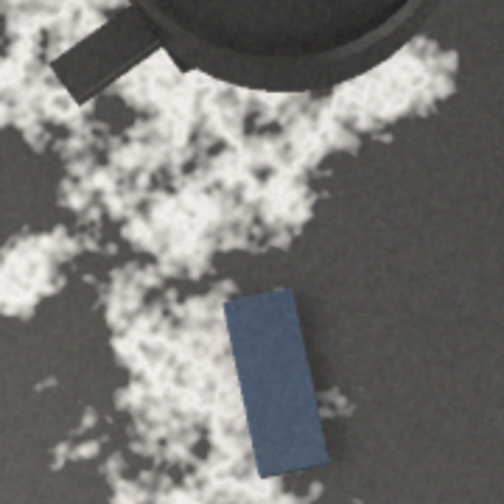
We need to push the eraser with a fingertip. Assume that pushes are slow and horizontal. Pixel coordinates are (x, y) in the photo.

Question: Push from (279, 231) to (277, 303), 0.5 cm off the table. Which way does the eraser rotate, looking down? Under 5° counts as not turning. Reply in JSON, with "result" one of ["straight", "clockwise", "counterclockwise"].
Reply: {"result": "straight"}
